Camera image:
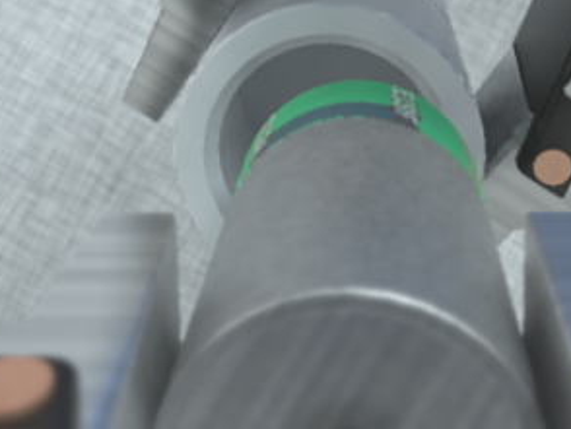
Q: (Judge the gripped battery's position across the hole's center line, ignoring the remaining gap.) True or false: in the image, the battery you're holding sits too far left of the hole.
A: False
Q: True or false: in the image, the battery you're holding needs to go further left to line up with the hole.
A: True
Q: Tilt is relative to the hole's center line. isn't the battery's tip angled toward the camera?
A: no
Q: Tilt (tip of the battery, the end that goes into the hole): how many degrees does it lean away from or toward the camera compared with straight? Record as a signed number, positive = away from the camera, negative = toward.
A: 4°
